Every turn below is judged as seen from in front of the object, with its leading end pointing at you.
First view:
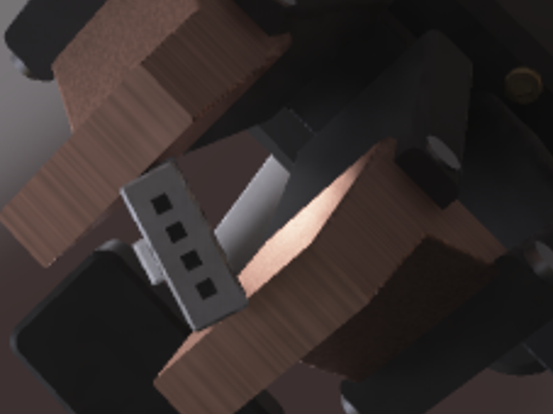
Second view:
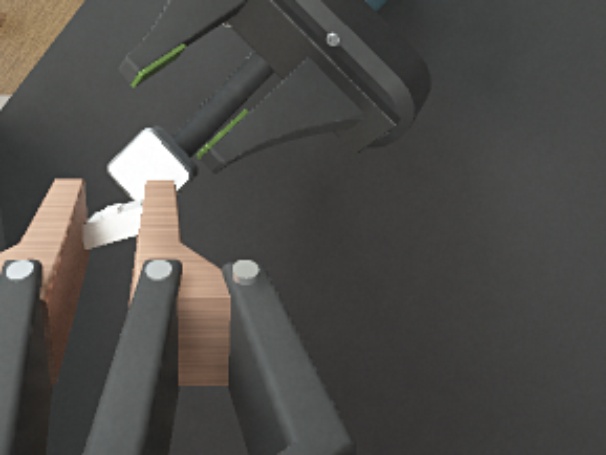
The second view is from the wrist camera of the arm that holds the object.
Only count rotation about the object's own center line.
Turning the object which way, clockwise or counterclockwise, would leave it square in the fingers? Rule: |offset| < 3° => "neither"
Counterclockwise
